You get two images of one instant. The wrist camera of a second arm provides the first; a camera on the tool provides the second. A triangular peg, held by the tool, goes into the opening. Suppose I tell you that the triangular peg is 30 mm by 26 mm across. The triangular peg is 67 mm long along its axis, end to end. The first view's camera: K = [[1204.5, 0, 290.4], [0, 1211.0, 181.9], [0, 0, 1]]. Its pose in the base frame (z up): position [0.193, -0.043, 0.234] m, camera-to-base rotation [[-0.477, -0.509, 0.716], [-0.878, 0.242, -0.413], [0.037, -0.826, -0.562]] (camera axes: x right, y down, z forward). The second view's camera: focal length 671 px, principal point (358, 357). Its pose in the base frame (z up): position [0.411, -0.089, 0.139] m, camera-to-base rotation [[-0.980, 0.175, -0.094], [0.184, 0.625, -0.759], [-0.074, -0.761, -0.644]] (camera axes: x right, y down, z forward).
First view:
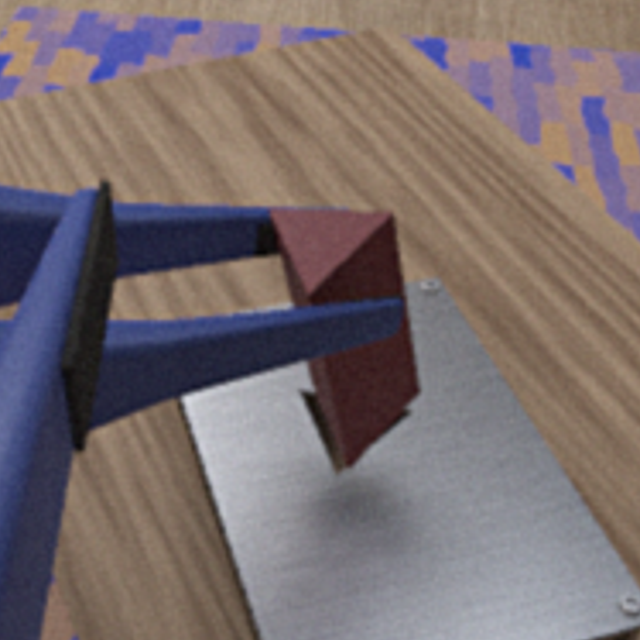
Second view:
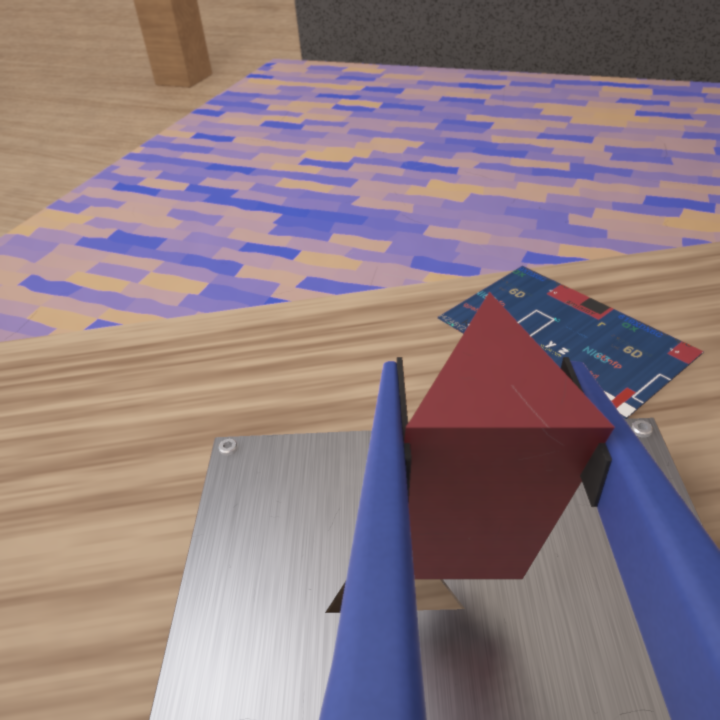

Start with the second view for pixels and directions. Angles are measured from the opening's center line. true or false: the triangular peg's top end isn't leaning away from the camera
true
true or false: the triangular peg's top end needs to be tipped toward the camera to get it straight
false
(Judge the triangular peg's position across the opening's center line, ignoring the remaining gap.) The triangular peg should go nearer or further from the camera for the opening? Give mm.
Further, 3 mm.
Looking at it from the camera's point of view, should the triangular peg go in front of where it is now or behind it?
behind
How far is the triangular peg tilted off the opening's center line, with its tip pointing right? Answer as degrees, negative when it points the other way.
-5
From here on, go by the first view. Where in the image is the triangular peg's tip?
(360, 415)
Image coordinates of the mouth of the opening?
(349, 423)
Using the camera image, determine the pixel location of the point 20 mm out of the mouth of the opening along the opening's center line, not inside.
(354, 371)
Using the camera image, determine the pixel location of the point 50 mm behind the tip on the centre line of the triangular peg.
(333, 288)
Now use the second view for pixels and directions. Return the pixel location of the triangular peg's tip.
(452, 542)
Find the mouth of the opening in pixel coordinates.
(393, 574)
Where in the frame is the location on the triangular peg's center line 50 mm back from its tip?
(485, 434)
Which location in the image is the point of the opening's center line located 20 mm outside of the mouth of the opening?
(389, 527)
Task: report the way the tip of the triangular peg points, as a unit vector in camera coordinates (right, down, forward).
[0.00, 0.59, 0.81]
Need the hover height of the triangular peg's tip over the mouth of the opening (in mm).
18 mm
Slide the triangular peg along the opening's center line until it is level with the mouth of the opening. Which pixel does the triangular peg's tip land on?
(451, 585)
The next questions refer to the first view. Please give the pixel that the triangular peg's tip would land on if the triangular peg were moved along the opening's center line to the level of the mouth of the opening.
(355, 463)
